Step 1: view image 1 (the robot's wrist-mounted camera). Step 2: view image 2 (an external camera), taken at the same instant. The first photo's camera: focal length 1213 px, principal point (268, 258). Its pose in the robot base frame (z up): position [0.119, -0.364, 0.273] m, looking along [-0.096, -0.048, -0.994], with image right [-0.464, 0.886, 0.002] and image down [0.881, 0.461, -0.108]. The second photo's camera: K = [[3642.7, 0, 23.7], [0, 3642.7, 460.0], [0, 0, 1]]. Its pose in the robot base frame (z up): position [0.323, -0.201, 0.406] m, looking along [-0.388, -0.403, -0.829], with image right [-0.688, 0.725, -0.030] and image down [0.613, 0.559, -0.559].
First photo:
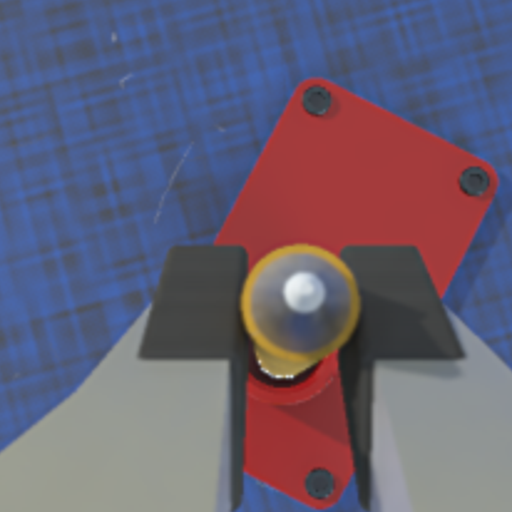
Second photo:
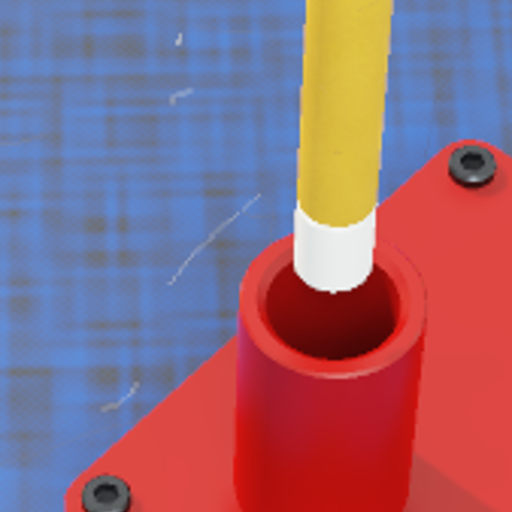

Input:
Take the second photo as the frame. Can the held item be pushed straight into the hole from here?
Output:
Yes. It's lined up and straight, so slide it straight in.
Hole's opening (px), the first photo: (282, 343)
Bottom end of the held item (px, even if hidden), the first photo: (282, 351)
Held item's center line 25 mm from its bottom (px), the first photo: (284, 346)
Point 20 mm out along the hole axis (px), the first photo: (283, 338)
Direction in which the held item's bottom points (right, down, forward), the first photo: [0.00, 0.11, 0.99]
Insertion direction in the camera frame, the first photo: [0.00, 0.11, 0.99]
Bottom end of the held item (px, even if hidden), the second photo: (332, 265)
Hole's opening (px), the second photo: (333, 299)
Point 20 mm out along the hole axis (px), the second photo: (340, 199)
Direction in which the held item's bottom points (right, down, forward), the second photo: [0.03, 0.56, 0.83]
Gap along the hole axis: 9.4 mm
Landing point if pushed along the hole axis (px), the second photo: (329, 311)
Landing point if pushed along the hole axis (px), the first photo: (282, 353)
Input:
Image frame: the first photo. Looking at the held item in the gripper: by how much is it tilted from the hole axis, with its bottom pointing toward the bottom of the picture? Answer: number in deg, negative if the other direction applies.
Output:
0
